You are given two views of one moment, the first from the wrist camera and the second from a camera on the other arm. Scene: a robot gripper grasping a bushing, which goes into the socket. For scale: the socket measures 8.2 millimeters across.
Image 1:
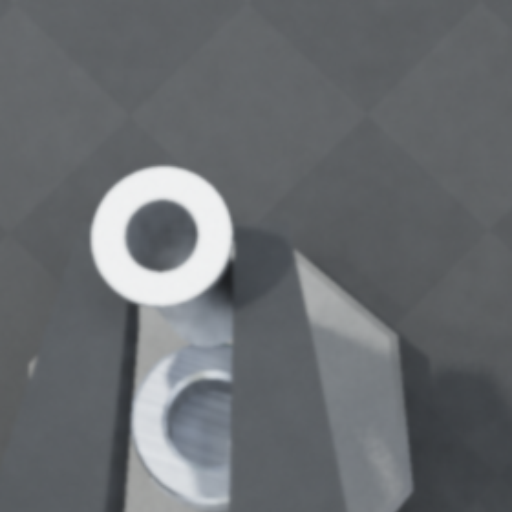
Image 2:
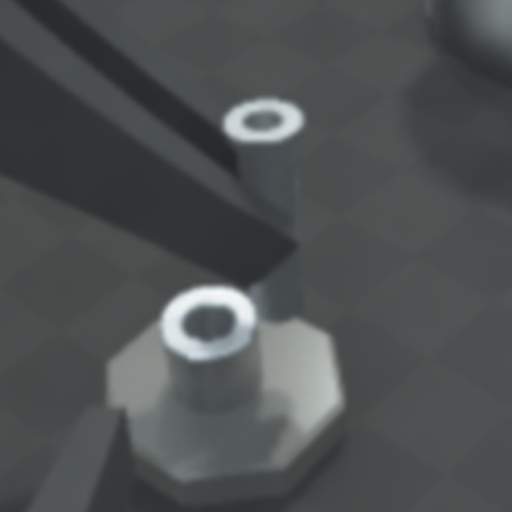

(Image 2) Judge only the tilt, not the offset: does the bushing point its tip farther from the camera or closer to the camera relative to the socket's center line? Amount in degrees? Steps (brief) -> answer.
Tip at [277, 307]
30 mm back along its center line: [263, 132]
If it were straight, that would be at [262, 143]
The difference has a component of 11.6 px farther from the camera
At about 4.41 px/mm, that's 11.6 / 4.41 = 2.6 mm
Its top leans asin(2.6 / 30) = 5° that way, so its tip points closer to the camera
Final answer: closer, 5°
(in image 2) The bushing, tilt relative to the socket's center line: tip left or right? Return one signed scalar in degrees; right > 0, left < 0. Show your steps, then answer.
Tip at [277, 307]
30 mm back along its center line: [263, 132]
If it were straight, that would be at [262, 143]
The difference has a component of 2.8 px right
At about 7.39 px/mm, that's 2.8 / 7.39 = 0.4 mm
Its top leans asin(0.4 / 30) = 1° that way, so its tip points left
Final answer: -1
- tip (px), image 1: [207, 304]
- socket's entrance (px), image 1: [210, 421]
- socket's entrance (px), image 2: [208, 320]
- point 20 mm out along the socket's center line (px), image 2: [193, 216]
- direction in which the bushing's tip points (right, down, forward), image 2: [0.00, 0.79, 0.62]
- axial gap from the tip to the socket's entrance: 1.5 mm
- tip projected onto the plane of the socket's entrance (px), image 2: [278, 314]
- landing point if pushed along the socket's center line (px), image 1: [208, 306]
